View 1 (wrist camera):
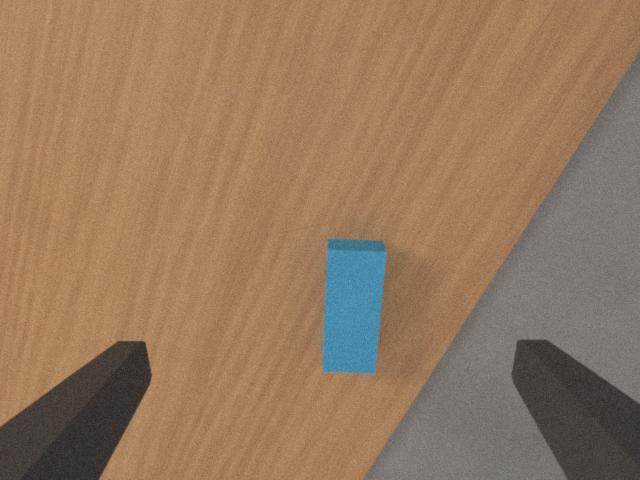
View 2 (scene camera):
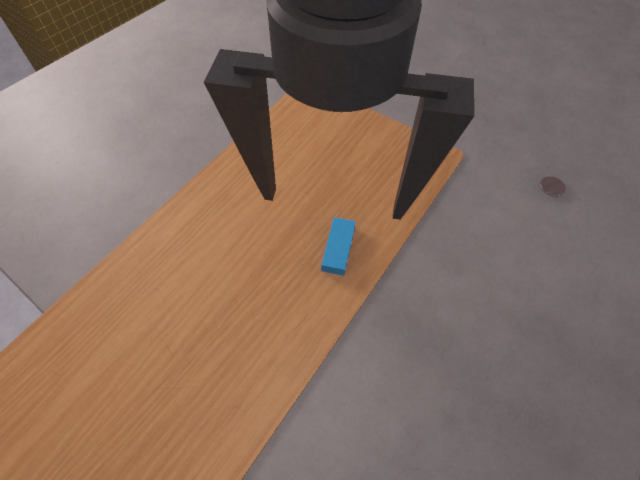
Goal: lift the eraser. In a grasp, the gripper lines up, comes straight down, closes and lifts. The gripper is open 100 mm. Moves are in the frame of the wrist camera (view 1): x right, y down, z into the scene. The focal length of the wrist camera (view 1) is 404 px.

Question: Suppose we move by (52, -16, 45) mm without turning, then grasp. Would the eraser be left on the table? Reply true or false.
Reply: true
